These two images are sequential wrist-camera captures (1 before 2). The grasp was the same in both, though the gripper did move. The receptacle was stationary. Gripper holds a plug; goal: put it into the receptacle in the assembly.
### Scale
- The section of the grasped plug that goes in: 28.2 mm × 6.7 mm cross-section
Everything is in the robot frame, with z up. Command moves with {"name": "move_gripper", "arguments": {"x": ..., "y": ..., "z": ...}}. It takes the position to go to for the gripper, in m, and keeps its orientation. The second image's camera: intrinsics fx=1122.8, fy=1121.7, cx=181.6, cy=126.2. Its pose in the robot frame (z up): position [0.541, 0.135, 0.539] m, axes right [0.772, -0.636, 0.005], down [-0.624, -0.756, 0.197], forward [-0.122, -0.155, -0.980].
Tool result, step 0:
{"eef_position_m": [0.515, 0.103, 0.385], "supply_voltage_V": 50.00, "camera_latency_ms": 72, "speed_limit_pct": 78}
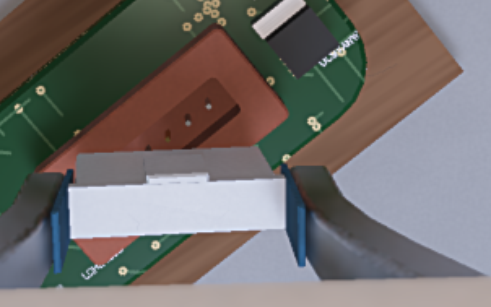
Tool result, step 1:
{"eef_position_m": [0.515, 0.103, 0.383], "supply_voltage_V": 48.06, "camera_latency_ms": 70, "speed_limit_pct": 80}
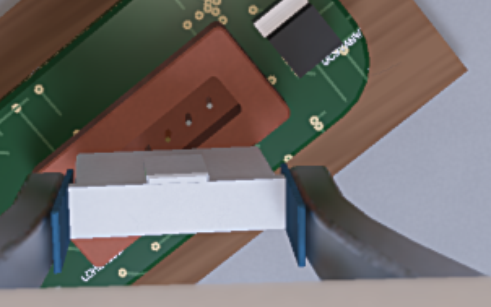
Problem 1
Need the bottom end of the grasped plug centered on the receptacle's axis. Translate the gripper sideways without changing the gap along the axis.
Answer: {"name": "move_gripper", "arguments": {"x": 0.515, "y": 0.106, "z": 0.383}}
